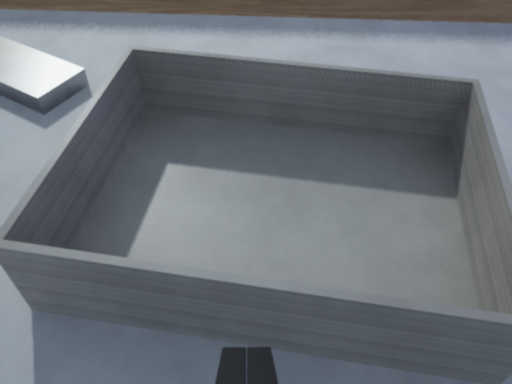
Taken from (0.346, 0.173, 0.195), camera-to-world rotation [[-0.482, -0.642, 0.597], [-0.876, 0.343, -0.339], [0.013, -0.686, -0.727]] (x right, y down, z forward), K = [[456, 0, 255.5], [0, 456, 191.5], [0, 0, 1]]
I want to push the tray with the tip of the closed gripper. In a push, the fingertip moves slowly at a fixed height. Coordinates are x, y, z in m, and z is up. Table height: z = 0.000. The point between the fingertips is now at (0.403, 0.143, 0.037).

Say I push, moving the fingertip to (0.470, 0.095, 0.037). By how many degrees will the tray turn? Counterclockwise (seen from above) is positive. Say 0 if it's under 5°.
0
